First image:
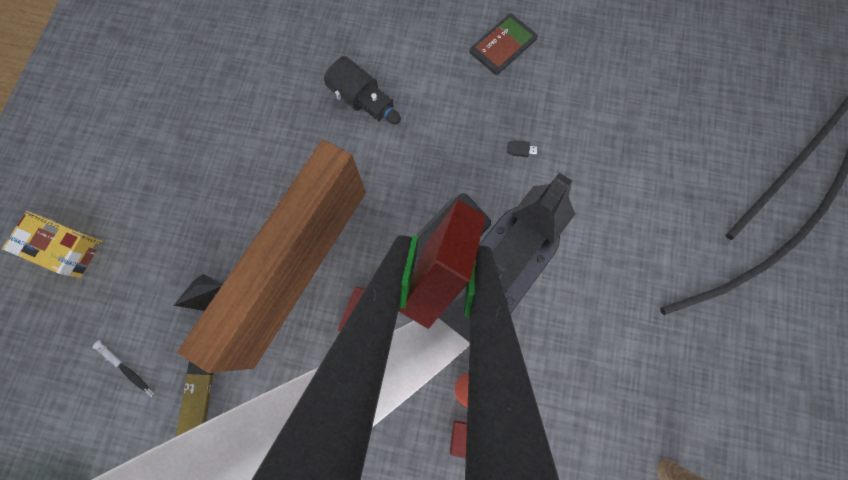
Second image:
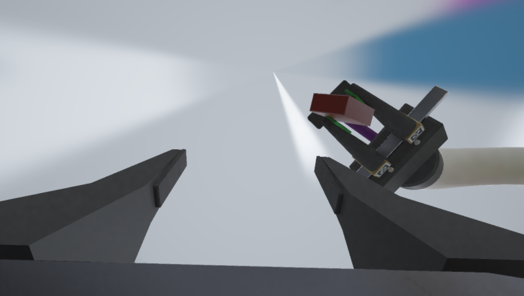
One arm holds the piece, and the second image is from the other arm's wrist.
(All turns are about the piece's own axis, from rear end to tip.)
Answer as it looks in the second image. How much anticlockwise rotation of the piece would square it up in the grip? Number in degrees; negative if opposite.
-25
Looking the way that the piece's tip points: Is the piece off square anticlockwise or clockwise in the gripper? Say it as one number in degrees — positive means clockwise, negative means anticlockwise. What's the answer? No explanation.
25
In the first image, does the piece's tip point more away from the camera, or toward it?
away
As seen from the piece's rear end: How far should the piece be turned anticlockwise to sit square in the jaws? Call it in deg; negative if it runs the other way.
25
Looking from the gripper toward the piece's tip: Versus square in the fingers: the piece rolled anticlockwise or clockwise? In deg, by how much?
clockwise, 25°
